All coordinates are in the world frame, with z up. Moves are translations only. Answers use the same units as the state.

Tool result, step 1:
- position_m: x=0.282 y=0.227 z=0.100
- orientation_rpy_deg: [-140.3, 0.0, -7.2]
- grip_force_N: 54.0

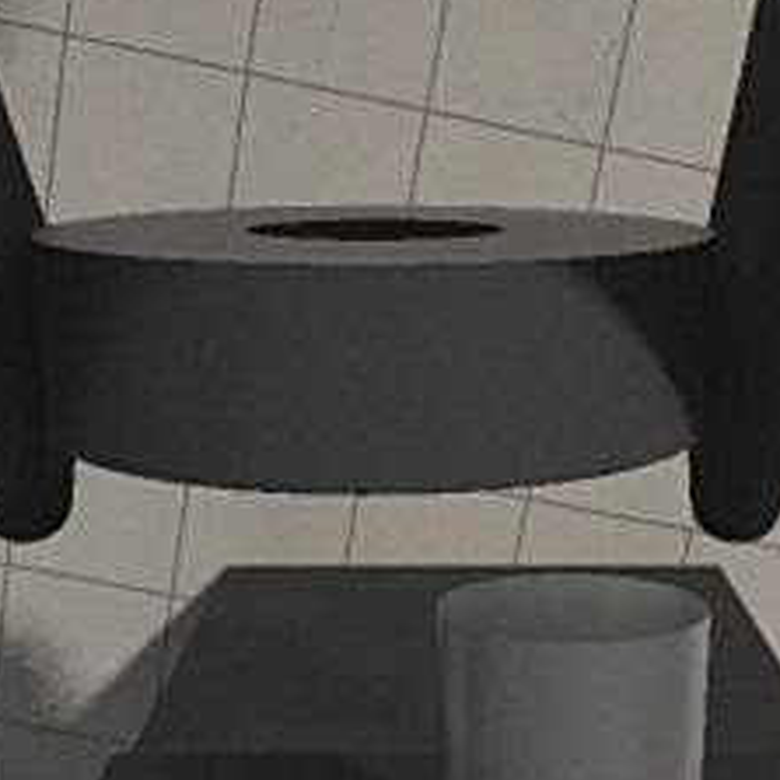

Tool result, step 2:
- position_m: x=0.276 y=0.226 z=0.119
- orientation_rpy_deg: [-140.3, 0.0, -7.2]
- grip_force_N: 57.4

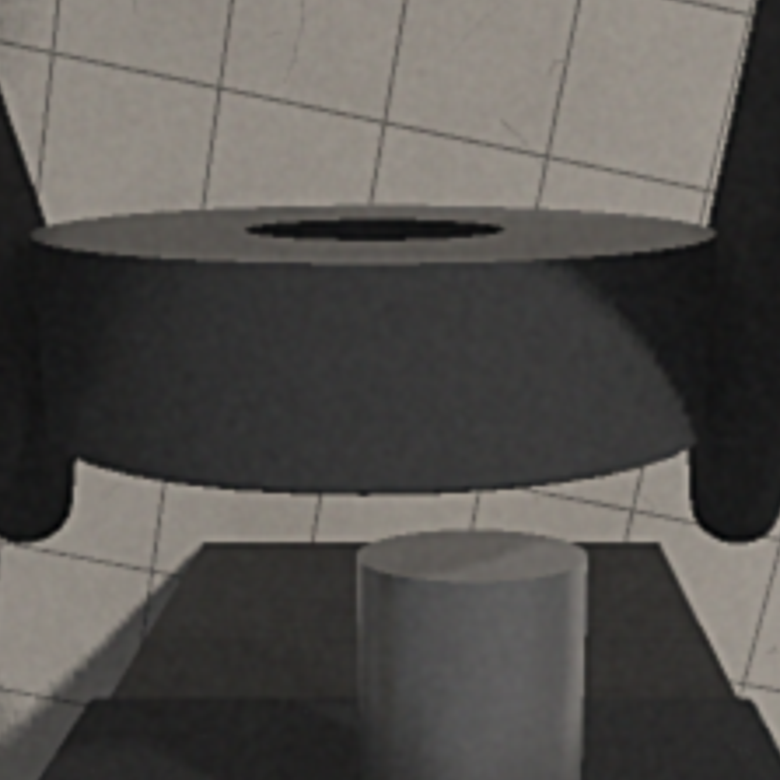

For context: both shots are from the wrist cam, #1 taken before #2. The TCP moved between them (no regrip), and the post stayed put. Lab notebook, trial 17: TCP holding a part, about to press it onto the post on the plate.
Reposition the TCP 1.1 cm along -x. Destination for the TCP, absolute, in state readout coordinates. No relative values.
x=0.265 y=0.226 z=0.119
